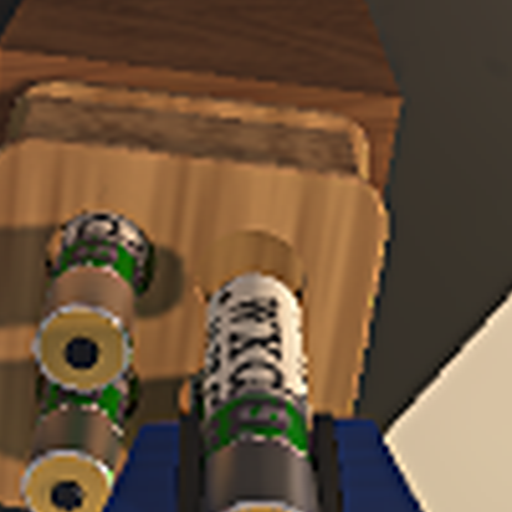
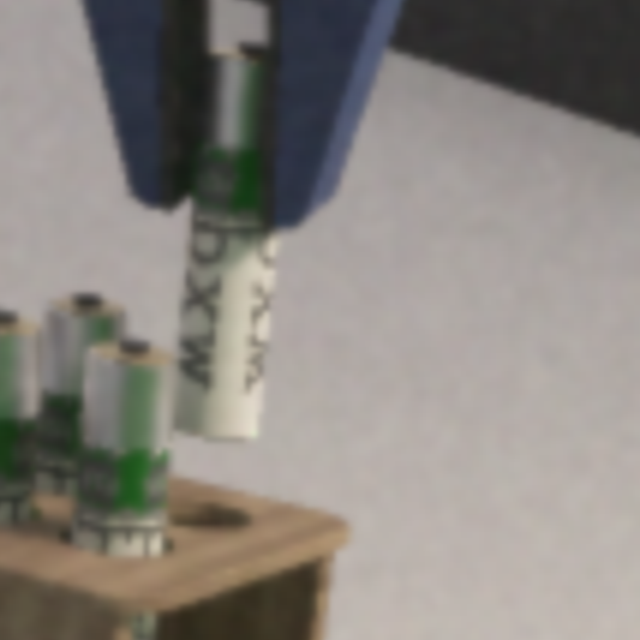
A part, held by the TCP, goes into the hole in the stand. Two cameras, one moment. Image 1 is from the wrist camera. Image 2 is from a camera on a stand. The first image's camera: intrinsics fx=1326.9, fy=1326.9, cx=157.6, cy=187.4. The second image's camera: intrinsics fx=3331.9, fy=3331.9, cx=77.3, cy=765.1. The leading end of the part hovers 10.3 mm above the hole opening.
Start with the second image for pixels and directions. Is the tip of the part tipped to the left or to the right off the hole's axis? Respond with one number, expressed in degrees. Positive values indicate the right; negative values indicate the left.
0
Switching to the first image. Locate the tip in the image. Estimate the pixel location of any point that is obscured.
[253, 314]
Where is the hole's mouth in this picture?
[249, 279]
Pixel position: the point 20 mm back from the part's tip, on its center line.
[256, 405]
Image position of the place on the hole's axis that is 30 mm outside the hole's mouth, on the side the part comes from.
[253, 411]
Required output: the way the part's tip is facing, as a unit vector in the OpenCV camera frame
[0.05, -0.37, 0.93]
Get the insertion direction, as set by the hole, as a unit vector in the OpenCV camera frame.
[0.05, -0.38, 0.92]
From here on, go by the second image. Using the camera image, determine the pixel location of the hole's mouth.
[199, 514]
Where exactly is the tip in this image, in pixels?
[212, 430]
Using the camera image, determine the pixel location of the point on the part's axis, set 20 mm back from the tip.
[229, 262]
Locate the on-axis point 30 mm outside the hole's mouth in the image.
[224, 265]
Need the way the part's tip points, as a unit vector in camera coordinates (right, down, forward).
[-0.09, 0.94, 0.32]
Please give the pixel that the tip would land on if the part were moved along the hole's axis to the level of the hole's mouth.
[203, 514]
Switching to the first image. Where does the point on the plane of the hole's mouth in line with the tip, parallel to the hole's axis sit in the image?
[251, 274]
